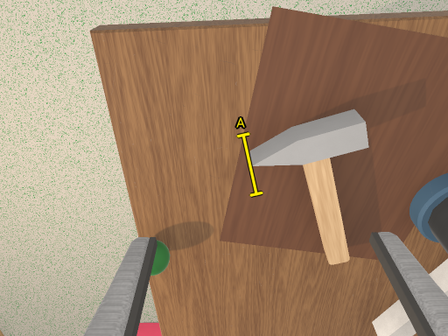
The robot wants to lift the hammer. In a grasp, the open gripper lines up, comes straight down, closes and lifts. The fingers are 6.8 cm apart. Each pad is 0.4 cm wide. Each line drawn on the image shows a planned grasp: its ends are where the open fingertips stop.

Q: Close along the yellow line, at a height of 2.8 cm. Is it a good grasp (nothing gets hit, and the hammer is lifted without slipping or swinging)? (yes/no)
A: no
